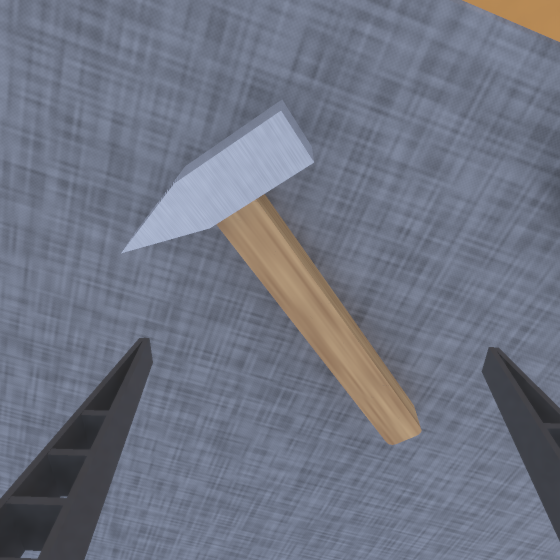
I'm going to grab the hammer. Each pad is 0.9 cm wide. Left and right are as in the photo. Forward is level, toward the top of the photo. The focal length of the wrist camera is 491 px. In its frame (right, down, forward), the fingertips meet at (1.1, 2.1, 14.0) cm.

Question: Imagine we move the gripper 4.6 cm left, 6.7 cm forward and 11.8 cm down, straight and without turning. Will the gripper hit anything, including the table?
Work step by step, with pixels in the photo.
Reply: Path of the gripper's tip: (317, 354) to (203, 54)
Height above the table: 12.9 cm to 1.1 cm
Nothing is in the way.
Answer: No
